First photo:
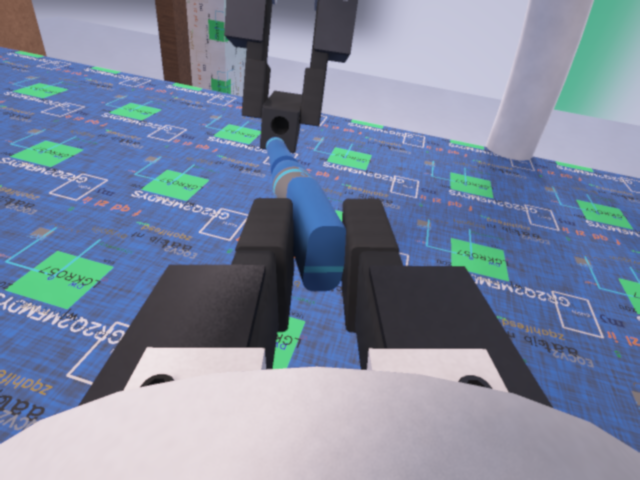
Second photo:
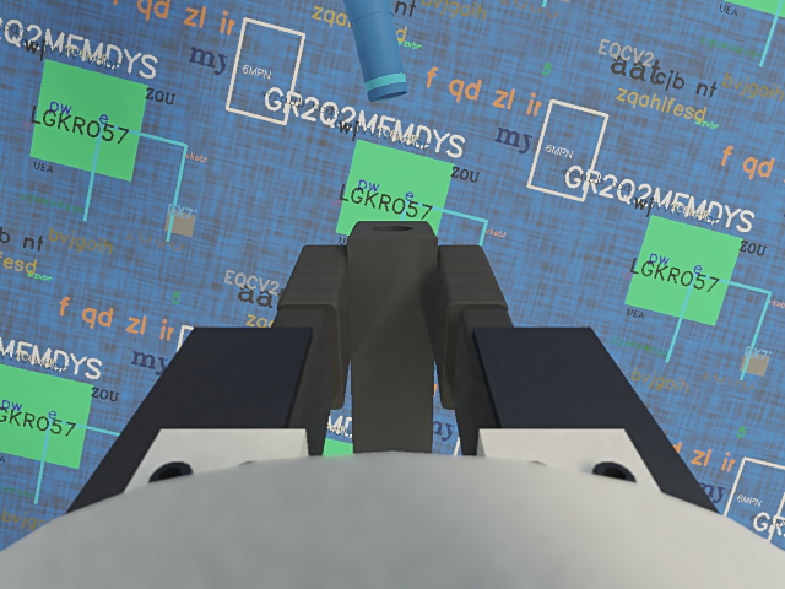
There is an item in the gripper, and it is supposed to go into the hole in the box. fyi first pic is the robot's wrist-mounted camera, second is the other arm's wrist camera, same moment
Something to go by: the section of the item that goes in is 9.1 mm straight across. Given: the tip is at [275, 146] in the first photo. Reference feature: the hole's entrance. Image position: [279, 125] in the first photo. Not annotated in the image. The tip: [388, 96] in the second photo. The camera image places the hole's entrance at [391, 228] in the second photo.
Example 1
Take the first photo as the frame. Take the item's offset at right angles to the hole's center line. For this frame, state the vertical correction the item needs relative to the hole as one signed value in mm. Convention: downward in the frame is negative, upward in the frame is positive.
+3.8 mm
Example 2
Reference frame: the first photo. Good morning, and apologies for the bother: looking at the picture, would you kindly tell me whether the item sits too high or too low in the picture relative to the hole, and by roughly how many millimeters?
Too low, by 3.8 mm
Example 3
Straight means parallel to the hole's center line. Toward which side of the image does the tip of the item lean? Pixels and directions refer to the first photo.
Left
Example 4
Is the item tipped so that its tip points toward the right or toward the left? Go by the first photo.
Its tip points toward the left.
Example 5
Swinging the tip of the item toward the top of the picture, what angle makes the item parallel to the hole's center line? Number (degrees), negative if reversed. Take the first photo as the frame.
-3
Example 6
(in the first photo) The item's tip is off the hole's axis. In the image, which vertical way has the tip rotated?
Up
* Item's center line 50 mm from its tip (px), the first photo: [293, 187]
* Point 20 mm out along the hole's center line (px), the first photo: [276, 134]
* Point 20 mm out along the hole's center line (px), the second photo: [391, 137]
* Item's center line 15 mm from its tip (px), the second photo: [372, 24]
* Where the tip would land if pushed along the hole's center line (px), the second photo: [388, 225]
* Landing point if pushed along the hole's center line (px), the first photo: [280, 132]
